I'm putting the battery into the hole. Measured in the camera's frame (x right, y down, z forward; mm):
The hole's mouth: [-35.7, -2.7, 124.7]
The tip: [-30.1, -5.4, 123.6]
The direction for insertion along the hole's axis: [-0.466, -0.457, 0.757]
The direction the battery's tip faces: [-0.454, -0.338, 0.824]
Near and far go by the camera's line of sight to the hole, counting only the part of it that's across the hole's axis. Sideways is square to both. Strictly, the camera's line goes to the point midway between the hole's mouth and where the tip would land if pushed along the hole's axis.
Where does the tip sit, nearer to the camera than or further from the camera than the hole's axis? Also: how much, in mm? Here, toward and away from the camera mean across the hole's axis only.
1.0 mm nearer
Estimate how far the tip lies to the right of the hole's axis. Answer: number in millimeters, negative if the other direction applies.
5.8
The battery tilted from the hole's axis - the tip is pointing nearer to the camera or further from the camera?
Further
